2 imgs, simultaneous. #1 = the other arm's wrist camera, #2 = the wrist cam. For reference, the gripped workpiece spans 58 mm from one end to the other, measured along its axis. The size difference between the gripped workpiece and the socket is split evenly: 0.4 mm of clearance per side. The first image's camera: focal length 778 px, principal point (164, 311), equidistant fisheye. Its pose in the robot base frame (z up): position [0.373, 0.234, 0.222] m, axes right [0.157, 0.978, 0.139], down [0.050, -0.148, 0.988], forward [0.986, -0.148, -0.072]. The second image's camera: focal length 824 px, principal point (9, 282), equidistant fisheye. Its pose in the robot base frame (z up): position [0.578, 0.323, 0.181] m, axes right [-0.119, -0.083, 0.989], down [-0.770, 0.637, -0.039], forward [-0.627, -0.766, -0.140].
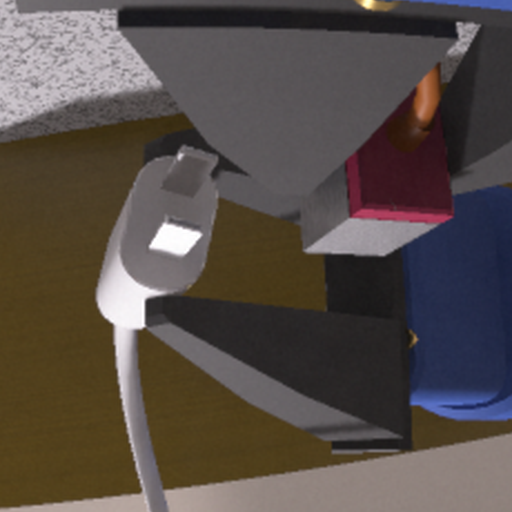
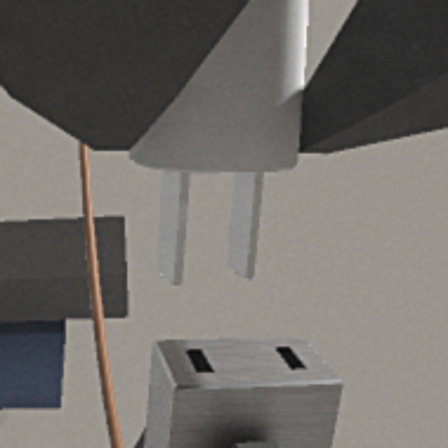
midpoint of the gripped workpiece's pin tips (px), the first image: (192, 188)
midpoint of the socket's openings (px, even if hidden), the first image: (338, 189)
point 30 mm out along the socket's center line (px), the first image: (281, 237)
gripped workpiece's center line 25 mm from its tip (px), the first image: (163, 232)
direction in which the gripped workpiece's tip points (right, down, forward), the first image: [0.19, -0.19, -0.96]
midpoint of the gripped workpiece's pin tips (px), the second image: (205, 276)
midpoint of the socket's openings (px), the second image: (245, 359)
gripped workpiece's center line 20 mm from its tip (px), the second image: (214, 150)
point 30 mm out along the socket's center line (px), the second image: (266, 130)
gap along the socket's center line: 3.0 mm
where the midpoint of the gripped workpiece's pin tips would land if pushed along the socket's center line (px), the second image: (203, 294)
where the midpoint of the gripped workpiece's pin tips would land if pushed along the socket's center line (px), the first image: (196, 181)
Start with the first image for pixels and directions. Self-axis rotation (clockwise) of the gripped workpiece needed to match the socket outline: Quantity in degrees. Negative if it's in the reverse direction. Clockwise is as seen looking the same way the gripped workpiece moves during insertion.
13
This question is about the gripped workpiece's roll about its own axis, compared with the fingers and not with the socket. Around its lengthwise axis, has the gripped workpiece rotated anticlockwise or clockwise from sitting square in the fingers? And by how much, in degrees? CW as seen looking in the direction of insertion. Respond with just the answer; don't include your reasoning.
13° anticlockwise
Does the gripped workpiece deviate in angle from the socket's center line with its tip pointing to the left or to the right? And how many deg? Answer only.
1° right
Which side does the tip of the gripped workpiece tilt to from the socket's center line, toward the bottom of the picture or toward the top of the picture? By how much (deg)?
1° up
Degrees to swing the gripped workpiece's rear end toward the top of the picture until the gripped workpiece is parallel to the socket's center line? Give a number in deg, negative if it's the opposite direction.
1
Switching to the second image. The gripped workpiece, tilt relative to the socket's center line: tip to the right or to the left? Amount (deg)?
1° left
